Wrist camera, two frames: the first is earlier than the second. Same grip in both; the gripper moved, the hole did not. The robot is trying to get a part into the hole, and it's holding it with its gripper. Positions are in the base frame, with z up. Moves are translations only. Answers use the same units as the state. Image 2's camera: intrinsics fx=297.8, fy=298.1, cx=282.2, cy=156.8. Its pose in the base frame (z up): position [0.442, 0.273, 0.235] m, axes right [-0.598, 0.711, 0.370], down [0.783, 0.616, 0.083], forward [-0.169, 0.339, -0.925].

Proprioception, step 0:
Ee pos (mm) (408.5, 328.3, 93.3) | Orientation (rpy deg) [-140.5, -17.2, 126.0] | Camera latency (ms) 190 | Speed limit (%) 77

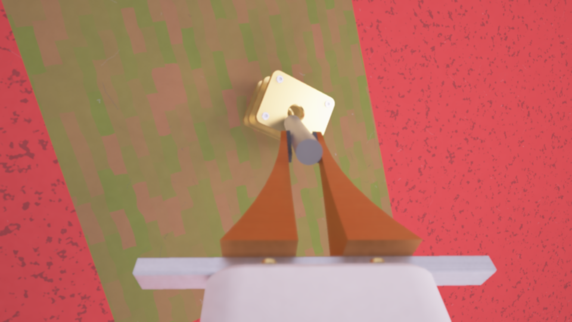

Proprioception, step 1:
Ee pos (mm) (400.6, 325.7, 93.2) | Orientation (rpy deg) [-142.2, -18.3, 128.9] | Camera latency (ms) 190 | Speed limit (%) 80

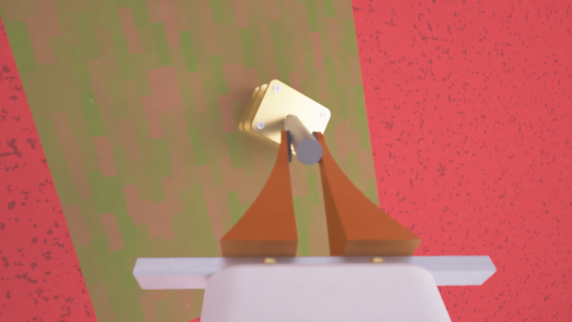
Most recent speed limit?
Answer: 80%
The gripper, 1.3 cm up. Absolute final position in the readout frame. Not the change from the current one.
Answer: (400.6, 325.7, 106.2)
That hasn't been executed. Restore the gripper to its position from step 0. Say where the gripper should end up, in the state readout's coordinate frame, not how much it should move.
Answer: (408.5, 328.3, 93.3)
